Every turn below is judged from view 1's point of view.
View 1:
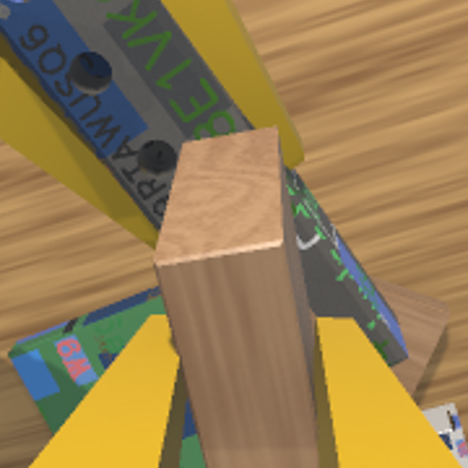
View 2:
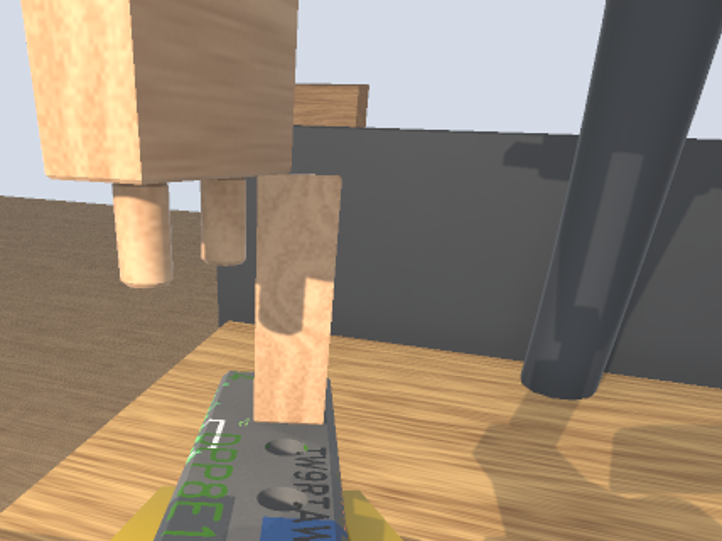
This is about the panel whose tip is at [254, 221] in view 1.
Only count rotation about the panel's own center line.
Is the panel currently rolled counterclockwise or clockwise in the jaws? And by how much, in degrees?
12 deg counterclockwise
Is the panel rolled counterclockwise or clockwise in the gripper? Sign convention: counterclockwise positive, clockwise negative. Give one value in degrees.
12
